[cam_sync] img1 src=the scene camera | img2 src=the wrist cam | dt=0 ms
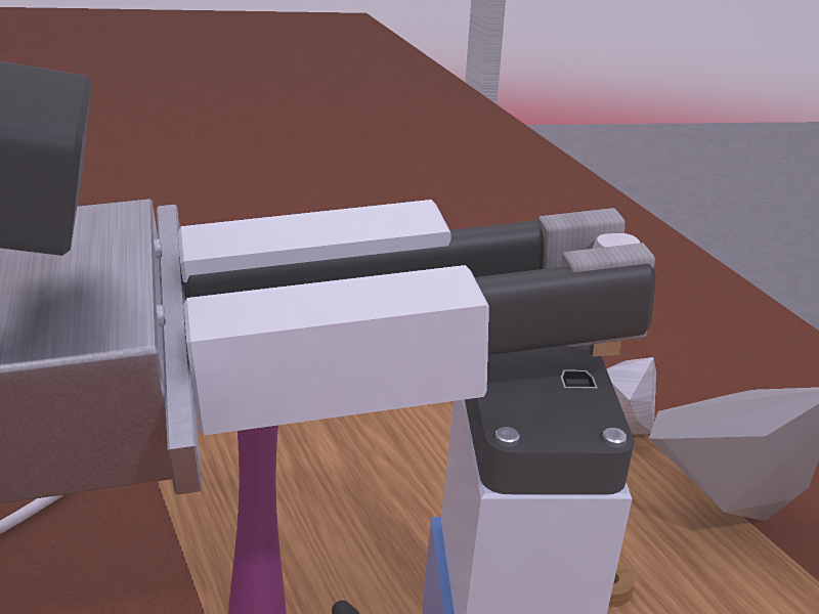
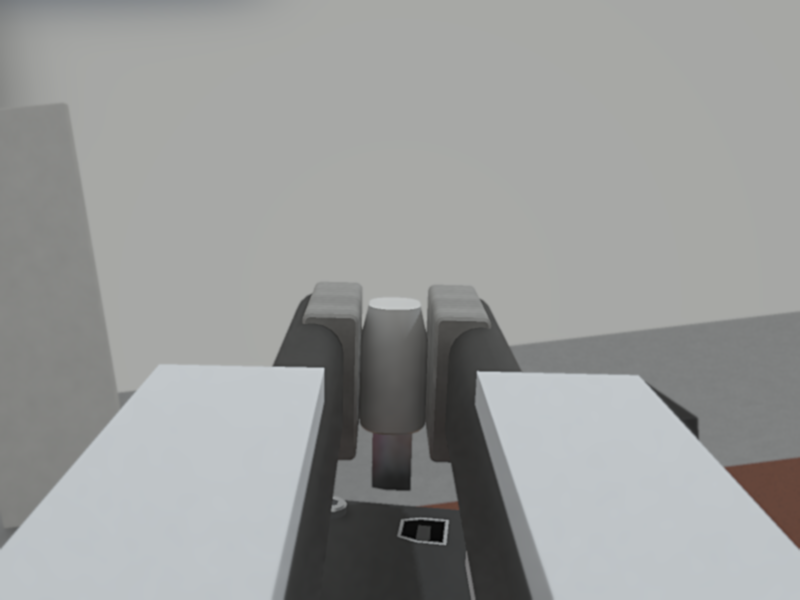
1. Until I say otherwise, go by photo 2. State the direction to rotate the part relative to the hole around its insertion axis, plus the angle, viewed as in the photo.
clockwise, 8°
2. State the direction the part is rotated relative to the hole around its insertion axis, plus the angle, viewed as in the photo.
counterclockwise, 8°
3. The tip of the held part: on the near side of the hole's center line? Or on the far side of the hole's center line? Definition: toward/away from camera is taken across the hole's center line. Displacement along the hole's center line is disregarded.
far side
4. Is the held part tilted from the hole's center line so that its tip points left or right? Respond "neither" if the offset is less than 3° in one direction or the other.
neither
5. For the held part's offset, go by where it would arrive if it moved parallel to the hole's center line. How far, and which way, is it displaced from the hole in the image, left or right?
6.4 mm left
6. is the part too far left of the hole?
yes
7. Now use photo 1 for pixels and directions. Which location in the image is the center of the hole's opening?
x=577, y=379
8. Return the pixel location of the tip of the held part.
x=600, y=349
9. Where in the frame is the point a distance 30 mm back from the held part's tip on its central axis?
x=616, y=256
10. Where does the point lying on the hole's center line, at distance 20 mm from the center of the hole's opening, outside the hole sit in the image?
x=588, y=318
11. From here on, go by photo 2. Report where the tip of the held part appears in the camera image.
x=390, y=482
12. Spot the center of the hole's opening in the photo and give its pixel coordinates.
x=423, y=530
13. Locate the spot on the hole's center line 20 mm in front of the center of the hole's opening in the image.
x=428, y=424
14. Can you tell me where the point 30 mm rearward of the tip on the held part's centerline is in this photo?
x=394, y=327
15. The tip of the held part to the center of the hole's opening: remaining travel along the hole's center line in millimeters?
5.4 mm
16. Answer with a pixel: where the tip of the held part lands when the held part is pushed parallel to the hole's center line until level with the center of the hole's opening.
x=389, y=508
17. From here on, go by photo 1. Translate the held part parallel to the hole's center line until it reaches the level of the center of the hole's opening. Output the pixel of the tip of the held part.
x=598, y=365
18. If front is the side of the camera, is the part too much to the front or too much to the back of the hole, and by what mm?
Too much to the back, 8.9 mm.
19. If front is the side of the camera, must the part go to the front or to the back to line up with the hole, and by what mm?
To the front, 8.9 mm.
